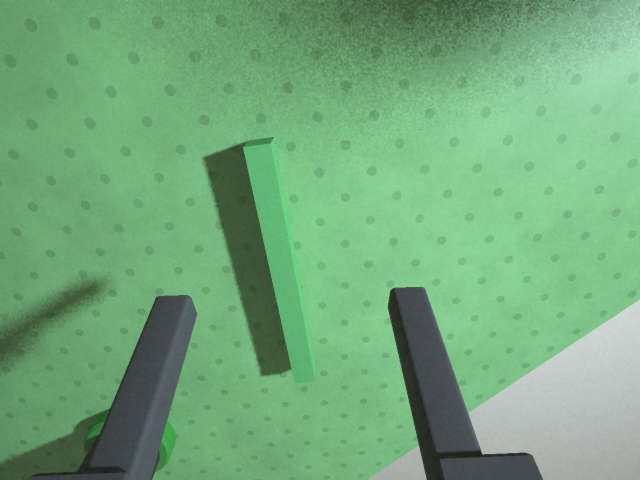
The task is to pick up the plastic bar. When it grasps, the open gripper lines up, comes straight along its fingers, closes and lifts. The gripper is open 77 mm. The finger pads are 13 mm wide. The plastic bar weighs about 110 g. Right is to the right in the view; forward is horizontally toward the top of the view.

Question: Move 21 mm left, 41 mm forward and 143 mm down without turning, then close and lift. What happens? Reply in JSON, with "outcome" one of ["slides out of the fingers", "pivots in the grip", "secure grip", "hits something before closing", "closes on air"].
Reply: {"outcome": "secure grip"}

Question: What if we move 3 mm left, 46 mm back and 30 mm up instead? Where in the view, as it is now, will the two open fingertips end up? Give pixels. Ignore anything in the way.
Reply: [181, 454] and [387, 445]

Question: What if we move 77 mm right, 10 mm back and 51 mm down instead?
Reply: [367, 263] and [509, 258]

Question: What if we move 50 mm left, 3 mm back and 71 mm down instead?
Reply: [142, 239] and [277, 235]

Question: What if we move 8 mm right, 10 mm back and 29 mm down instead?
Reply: [231, 287] and [391, 281]
